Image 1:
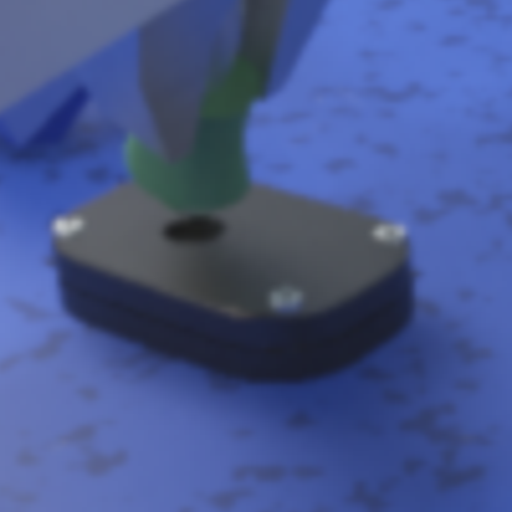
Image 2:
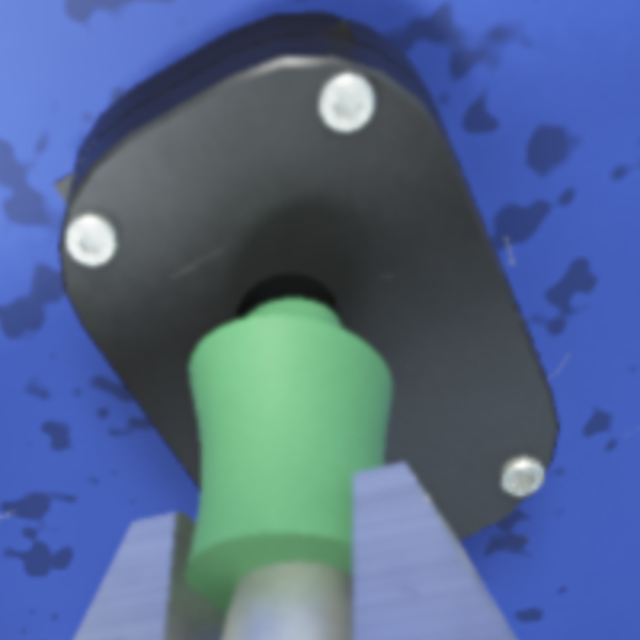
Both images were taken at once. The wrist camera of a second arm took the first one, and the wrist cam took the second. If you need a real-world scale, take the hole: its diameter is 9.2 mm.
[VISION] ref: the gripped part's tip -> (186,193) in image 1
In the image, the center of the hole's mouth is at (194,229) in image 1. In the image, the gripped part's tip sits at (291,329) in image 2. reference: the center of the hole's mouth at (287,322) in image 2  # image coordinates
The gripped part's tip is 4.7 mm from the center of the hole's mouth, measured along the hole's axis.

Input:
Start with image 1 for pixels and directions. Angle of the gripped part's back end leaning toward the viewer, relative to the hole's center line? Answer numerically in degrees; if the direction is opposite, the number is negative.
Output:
22.6
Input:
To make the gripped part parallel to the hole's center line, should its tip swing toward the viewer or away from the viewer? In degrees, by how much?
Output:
toward, 22.6°
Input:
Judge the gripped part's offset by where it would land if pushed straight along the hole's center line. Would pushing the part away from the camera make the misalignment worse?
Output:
Yes
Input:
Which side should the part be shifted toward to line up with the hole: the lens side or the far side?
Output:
the lens side
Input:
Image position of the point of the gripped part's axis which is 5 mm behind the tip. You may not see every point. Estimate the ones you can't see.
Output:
(187,168)
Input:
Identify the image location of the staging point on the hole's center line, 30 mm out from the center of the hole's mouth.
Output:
(176,26)
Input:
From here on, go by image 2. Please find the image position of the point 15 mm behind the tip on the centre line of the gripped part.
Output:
(294,492)
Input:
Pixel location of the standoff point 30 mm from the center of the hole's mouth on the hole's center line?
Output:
(309,555)
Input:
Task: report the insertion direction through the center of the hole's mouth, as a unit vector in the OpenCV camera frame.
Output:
[-0.01, -0.70, 0.72]
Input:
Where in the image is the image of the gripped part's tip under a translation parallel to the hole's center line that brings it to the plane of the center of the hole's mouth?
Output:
(288,299)
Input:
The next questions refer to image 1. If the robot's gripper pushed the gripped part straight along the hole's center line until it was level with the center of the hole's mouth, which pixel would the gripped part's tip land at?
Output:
(188,223)
